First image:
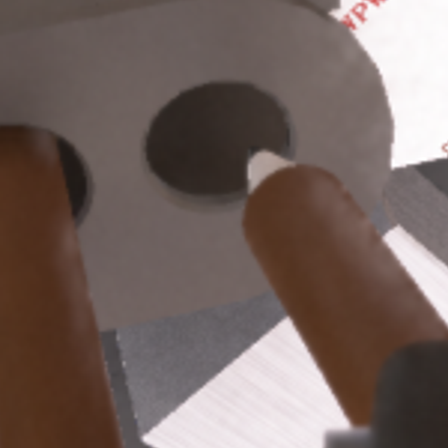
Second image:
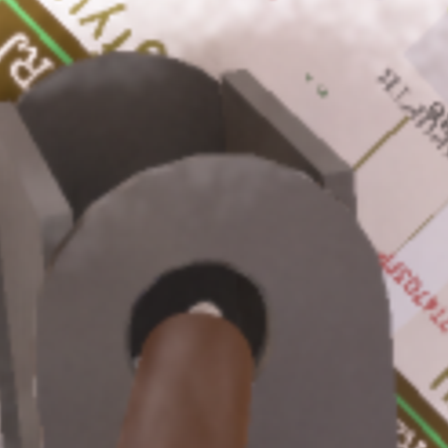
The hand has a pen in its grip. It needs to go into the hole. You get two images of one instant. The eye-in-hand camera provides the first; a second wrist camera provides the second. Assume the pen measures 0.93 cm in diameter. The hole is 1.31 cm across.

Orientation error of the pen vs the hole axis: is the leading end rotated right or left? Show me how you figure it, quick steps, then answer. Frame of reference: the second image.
Leading end at (207, 303)
30 mm back along its center line: (186, 423)
If it were straight, that would be at (292, 431)
The difference has a component of 103.1 px left
At about 12.91 px/mm, that's 103.1 / 12.91 = 8.0 mm
Its back end leans asin(8.0 / 30) = 15° that way, so its leading end points right
Final answer: right
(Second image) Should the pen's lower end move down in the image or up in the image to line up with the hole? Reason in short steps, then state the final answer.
Leading end at (207, 303), hole at (201, 334)
Gap along the axis ≈ 0.3 mm
Pushed straight in, it lands at (206, 302)
Its miss has a component of 31.4 px up in the image
Scale that way ≈ 10.53 px/mm
Offset = 31.4 / 10.53 = 3.0 mm
Final answer: down
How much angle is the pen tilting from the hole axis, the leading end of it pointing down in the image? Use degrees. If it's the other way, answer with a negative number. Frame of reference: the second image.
2
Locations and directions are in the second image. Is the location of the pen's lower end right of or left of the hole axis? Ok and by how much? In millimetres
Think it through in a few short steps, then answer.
Leading end at (207, 303), hole at (201, 334)
Gap along the axis ≈ 0.3 mm
Pushed straight in, it lands at (206, 302)
Its miss has a component of 5.7 px right
Scale that way ≈ 10.9 px/mm
Offset = 5.7 / 10.9 = 0.5 mm
Final answer: 0.5 mm right
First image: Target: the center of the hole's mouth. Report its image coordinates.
(219, 148)
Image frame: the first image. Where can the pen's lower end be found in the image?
(253, 150)
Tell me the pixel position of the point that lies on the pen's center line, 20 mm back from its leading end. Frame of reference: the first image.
(307, 233)
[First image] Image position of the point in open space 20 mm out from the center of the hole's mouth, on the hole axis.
(266, 290)
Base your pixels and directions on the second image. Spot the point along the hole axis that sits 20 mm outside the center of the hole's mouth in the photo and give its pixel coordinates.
(254, 418)
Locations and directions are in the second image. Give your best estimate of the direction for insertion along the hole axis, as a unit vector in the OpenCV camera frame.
[-0.26, -0.21, 0.94]
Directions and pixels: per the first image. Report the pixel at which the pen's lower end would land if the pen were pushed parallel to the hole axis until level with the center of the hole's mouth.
(252, 148)
